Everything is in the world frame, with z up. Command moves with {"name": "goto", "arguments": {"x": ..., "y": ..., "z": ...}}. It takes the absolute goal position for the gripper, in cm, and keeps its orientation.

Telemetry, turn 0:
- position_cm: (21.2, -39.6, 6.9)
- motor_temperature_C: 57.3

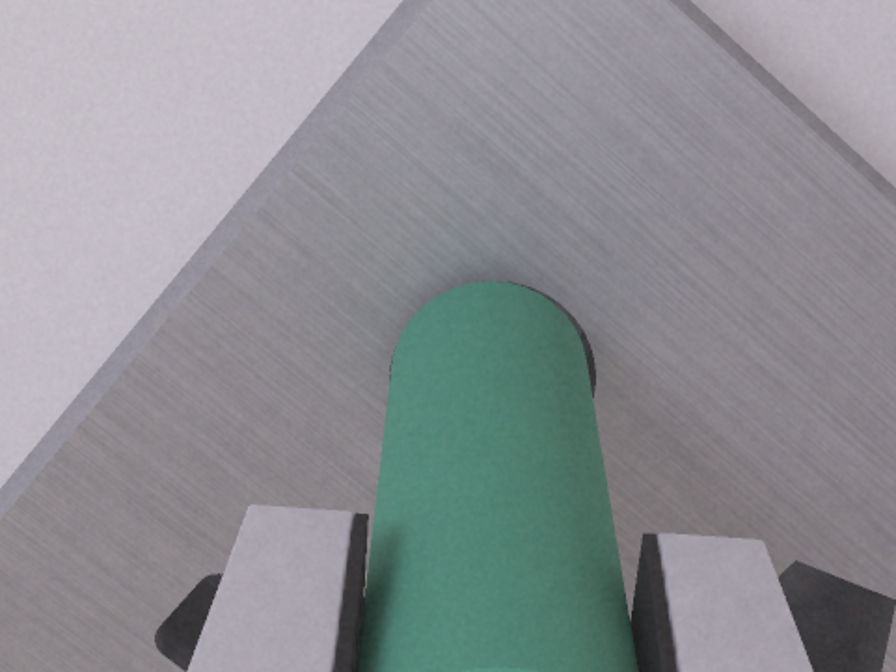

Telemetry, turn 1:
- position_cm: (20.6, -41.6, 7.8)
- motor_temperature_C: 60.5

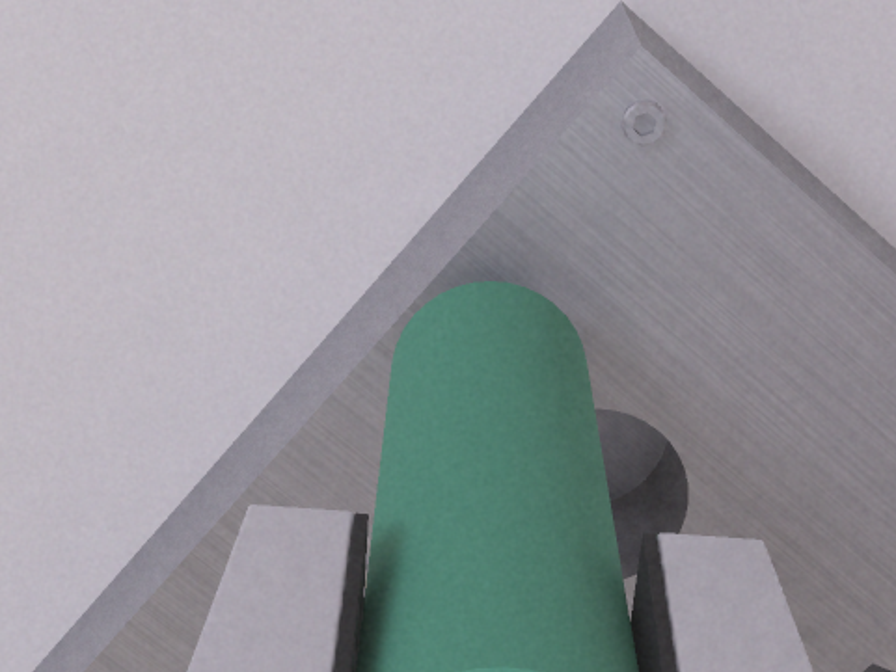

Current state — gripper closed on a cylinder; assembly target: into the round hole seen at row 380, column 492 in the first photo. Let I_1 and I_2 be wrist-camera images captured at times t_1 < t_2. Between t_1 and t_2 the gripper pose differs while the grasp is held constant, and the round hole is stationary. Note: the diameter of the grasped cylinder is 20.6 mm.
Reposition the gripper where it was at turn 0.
{"name": "goto", "arguments": {"x": 21.2, "y": -39.6, "z": 6.9}}
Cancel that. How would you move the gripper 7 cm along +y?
{"name": "goto", "arguments": {"x": 20.6, "y": -34.6, "z": 7.8}}
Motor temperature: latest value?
60.5 C
